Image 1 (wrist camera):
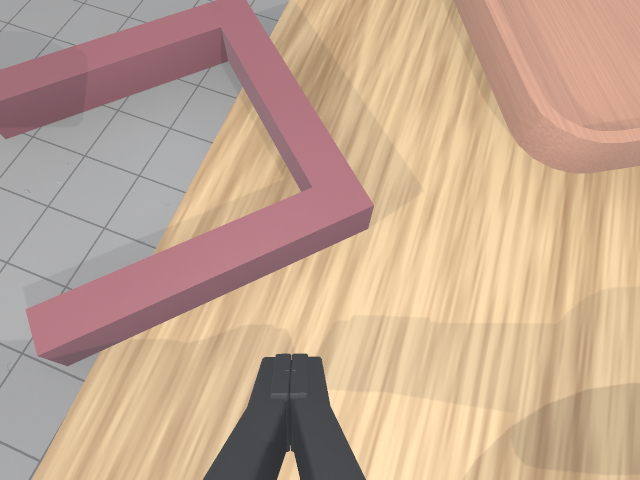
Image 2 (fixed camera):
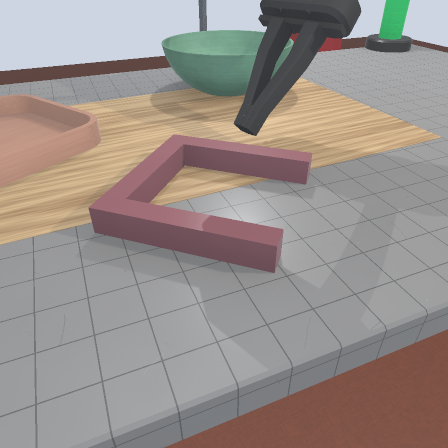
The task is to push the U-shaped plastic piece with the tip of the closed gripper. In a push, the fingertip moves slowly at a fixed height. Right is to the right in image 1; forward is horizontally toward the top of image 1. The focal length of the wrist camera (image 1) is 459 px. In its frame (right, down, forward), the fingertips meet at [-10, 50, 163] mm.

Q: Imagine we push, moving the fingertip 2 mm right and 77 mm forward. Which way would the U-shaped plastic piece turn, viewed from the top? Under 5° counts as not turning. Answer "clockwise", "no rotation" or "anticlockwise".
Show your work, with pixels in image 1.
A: The push goes from [292, 379] to [301, 191].
In image 1, it goes mostly up.
The center of mass is at [199, 140]. Projected to the push's height, it's at [196, 133].
The push's line passes right of the center of mass.
Pushing up, right of the center of mass, turns it counterclockwise.
Answer: anticlockwise

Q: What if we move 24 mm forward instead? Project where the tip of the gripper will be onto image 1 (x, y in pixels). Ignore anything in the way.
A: [294, 312]

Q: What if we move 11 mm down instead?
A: [294, 383]

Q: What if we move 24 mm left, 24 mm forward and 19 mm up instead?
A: [219, 297]
